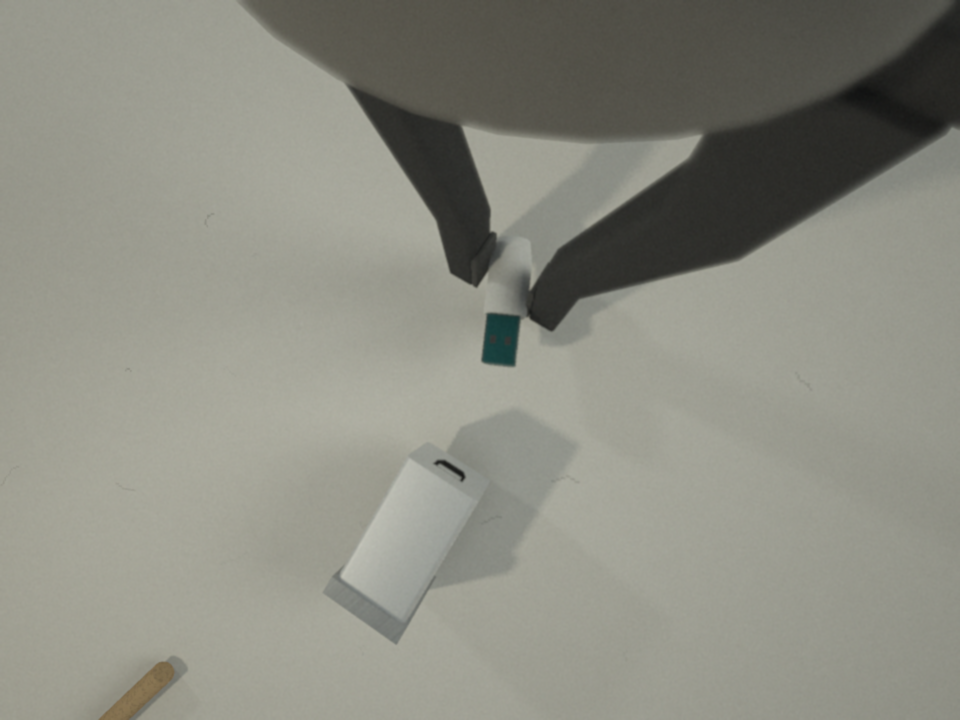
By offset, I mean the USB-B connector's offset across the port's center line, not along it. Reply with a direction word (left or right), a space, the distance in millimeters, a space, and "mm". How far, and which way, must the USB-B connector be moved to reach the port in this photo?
right 2.8 mm

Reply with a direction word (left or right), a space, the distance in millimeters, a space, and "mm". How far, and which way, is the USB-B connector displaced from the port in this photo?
left 2.8 mm

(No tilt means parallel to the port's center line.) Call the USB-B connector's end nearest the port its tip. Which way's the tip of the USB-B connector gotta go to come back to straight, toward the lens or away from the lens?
Away

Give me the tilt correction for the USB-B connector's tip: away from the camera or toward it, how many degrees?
Away from the camera, 10.0°

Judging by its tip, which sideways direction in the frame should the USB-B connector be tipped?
Left
